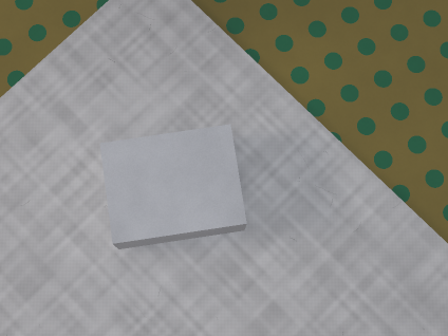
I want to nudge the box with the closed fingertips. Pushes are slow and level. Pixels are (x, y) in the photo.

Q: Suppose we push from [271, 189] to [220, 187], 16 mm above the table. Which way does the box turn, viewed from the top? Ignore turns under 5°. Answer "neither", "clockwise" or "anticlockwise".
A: neither
